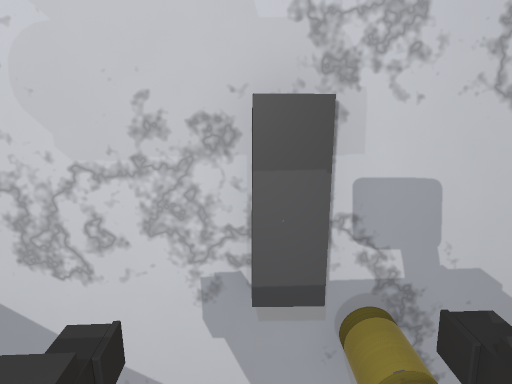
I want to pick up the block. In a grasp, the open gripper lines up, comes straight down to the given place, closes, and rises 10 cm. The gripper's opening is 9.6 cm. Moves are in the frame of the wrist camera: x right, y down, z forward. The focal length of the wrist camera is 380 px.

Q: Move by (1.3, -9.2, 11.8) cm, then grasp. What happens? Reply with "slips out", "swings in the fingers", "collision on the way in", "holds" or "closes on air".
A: holds

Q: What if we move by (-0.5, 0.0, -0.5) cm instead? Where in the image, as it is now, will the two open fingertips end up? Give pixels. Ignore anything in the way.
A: (100, 348) and (427, 336)

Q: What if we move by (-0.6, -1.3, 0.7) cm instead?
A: (111, 293) and (408, 284)

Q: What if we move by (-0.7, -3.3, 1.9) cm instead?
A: (123, 226) and (393, 218)

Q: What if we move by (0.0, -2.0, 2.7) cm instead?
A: (148, 260) and (403, 252)

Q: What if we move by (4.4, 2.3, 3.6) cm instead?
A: (266, 365) and (504, 356)

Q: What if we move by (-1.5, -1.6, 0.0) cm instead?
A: (74, 289) and (389, 279)
